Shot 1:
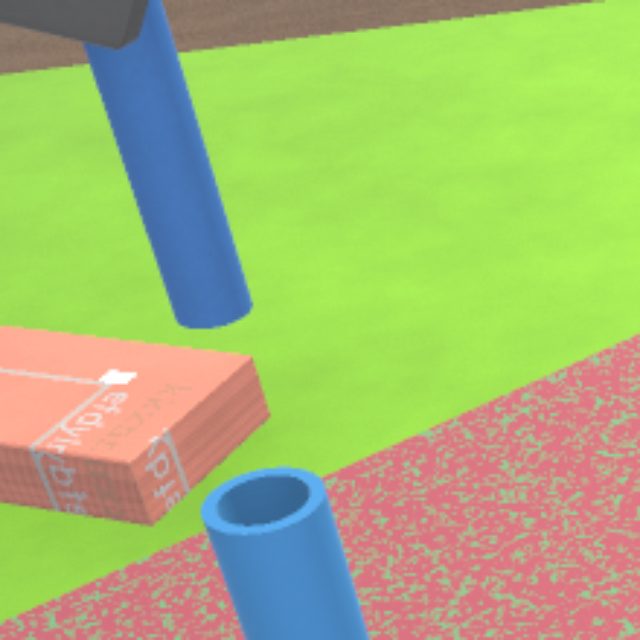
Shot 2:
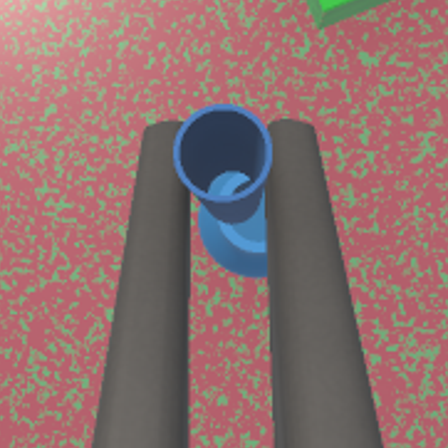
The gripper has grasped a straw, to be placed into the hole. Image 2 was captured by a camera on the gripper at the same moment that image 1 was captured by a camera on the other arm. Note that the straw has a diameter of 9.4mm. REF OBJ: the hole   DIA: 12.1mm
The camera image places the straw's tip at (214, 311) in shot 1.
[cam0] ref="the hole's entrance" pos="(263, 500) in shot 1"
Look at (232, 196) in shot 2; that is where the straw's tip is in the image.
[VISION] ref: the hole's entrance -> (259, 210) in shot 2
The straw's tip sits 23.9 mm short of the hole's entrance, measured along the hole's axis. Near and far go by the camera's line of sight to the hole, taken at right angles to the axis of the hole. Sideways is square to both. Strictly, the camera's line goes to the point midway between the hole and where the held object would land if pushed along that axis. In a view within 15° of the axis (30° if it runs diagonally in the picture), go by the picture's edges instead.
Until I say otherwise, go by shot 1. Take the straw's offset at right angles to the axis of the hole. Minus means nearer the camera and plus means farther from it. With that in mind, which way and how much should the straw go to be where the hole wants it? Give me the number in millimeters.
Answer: -5 mm
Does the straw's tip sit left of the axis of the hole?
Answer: No
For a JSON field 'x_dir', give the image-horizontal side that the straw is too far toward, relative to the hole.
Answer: right
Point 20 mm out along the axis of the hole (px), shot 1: (217, 358)
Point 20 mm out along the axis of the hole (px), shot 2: (260, 205)
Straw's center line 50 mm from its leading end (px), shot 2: (226, 171)
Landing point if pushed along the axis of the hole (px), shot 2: (234, 203)
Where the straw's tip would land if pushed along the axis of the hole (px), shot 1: (268, 480)
